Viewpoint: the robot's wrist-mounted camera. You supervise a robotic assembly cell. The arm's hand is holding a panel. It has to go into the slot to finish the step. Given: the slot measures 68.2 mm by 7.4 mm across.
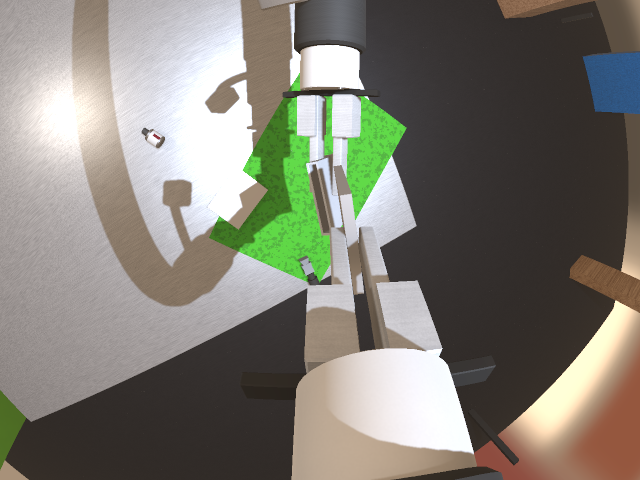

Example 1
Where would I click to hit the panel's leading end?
(343, 203)
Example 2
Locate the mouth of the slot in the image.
(319, 199)
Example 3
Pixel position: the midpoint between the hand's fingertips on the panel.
(351, 239)
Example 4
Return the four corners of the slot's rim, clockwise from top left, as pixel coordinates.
(308, 165), (315, 164), (330, 232), (323, 233)
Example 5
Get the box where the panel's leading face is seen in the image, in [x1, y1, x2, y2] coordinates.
[333, 164, 352, 239]
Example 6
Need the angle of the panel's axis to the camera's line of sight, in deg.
19
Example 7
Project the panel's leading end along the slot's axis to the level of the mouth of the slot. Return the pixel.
(348, 198)
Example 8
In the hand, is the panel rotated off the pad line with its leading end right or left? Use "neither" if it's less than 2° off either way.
neither
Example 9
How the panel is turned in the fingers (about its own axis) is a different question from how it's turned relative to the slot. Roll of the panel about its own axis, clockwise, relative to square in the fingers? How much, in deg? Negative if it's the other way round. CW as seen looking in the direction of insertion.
-7
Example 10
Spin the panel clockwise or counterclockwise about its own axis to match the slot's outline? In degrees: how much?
3° counterclockwise
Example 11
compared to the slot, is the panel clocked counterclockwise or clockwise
clockwise
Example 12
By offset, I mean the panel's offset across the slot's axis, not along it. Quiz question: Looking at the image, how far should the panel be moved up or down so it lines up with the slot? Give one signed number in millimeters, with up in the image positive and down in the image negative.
-4.5 mm
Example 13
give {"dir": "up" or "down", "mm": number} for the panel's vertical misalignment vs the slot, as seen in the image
{"dir": "up", "mm": 4.5}
